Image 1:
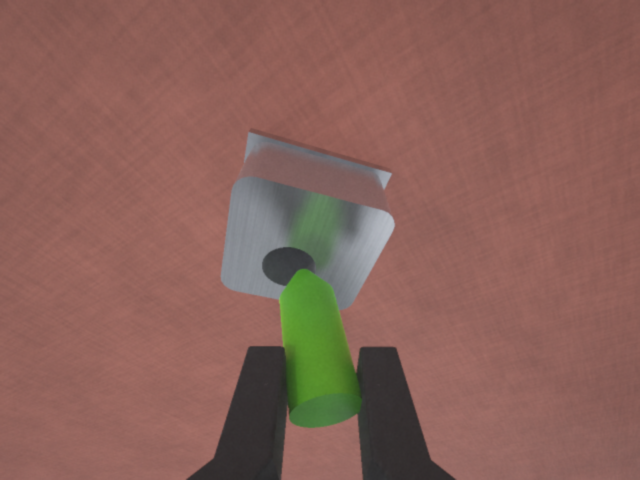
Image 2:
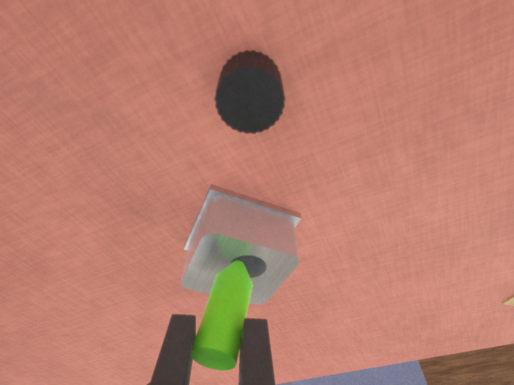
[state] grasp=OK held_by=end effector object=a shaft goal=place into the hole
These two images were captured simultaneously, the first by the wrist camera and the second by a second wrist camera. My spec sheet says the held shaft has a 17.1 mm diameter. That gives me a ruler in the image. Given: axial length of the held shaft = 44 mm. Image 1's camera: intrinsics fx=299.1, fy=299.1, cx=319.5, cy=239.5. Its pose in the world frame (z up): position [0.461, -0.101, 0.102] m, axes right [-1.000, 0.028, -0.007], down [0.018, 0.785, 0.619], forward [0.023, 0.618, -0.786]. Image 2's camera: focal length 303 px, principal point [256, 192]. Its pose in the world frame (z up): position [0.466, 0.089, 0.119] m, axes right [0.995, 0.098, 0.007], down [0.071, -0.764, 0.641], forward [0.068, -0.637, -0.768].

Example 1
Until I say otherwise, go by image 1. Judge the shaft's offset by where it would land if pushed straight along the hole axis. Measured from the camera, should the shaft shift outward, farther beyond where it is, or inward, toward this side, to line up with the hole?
Inward
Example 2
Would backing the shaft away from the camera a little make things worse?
Yes
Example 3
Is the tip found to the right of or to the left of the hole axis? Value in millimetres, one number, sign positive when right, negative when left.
5
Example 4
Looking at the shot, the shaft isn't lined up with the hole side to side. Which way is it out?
Right
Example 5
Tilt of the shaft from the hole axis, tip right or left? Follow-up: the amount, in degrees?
10 deg left
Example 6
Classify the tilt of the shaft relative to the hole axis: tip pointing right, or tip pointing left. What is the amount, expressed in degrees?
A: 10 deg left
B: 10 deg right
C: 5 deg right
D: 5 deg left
A
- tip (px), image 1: [303, 274]
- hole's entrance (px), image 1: [289, 267]
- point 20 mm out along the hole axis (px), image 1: [282, 317]
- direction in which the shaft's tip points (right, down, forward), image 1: [-0.17, -0.62, 0.77]
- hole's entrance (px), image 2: [247, 267]
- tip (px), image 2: [238, 264]
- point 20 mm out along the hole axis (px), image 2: [247, 305]
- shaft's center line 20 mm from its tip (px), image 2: [228, 301]
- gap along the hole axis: 1 mm
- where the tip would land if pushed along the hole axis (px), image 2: [238, 263]
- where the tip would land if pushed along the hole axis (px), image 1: [303, 273]
